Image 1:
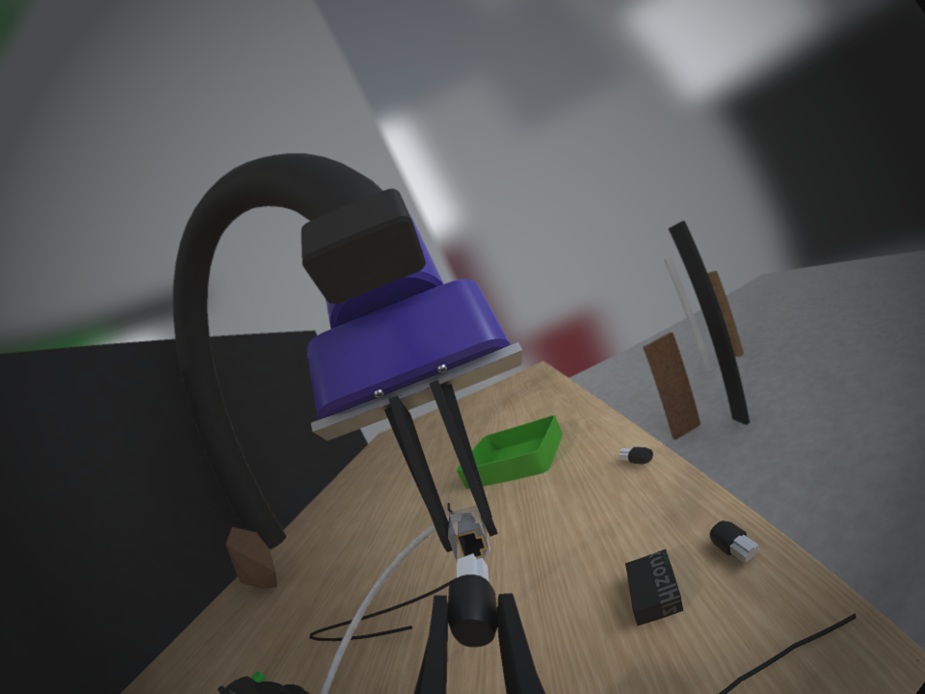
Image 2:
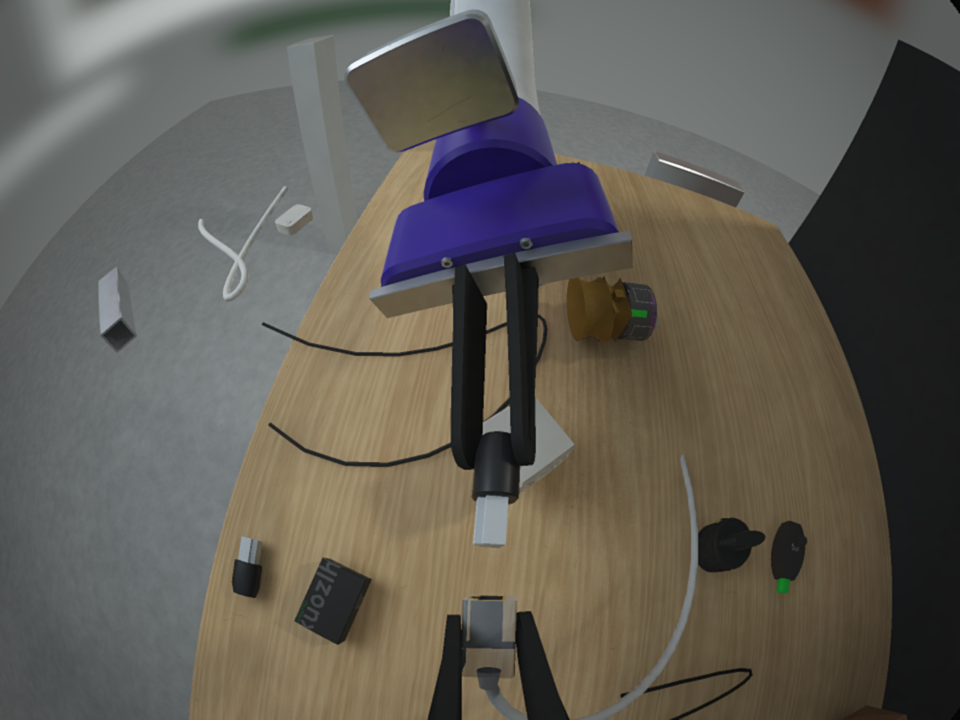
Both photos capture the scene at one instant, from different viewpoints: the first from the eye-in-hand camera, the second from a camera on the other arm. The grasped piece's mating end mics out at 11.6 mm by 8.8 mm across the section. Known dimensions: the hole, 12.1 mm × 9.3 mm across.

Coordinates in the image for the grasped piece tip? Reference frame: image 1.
(471, 566)
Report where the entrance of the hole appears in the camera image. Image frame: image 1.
(469, 546)
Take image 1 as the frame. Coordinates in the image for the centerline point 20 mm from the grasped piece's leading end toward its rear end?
(472, 600)
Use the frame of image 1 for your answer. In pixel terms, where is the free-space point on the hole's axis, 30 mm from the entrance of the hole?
(472, 586)
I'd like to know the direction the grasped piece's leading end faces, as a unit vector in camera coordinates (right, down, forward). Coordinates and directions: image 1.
[0.02, -0.06, 1.00]
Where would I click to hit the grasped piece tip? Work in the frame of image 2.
(491, 546)
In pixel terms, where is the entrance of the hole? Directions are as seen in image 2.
(490, 597)
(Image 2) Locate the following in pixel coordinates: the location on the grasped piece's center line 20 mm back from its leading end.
(495, 484)
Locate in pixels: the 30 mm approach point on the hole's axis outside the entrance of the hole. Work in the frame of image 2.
(492, 503)
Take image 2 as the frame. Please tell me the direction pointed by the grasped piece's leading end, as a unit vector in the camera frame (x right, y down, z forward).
[-0.08, 0.83, -0.56]
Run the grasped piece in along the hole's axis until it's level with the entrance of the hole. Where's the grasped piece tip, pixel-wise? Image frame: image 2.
(490, 597)
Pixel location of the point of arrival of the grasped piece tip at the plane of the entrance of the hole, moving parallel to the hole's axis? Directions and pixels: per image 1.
(470, 546)
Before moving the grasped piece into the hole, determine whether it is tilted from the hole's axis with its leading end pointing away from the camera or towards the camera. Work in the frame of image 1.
towards
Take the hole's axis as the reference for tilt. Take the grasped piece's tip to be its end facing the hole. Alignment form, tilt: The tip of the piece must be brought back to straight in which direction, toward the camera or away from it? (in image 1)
The tip must be brought back 5° away from the camera.
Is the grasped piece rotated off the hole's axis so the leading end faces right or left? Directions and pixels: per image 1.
right
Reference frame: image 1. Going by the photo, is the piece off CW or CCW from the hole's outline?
It's off 10° CCW.
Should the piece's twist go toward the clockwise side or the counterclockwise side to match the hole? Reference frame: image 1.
clockwise
